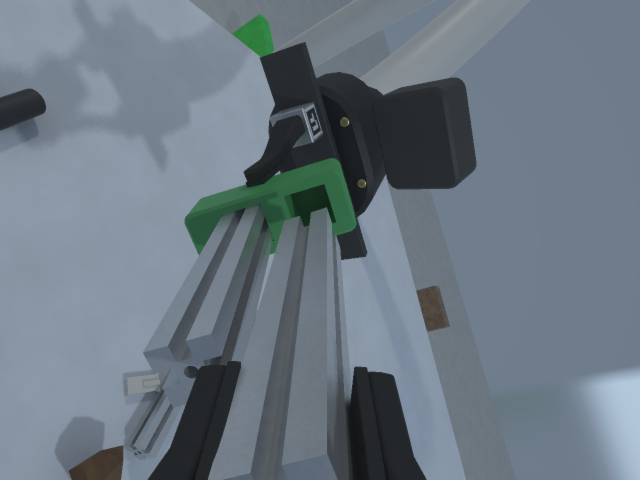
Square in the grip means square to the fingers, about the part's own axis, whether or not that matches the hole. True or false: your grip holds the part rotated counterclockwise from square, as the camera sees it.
True
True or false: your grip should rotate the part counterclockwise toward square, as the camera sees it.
False
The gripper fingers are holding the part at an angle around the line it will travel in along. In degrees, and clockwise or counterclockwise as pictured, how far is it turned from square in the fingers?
22 degrees, counterclockwise
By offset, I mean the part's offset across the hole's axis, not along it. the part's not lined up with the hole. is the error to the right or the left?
to the right
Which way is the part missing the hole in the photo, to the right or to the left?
It's missing it to the right.
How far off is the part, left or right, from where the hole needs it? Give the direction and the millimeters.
0.9 mm right
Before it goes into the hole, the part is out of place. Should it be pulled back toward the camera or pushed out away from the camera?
Pulled back
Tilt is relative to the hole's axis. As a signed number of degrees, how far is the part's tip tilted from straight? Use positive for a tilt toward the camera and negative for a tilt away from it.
-2°
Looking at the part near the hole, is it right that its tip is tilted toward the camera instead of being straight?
No
